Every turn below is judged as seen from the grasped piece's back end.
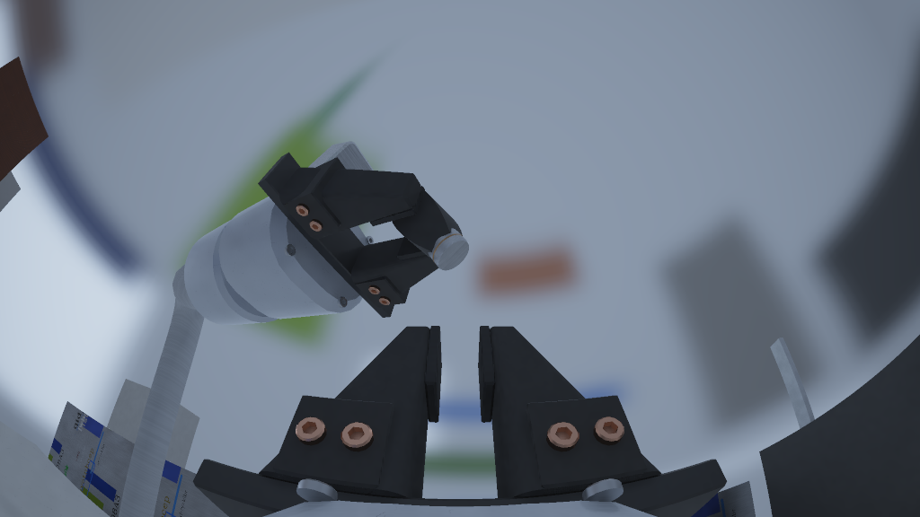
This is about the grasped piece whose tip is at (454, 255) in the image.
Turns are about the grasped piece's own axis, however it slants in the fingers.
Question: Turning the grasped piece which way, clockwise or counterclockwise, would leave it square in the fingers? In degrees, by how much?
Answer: counterclockwise, 12°

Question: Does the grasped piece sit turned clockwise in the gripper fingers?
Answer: yes
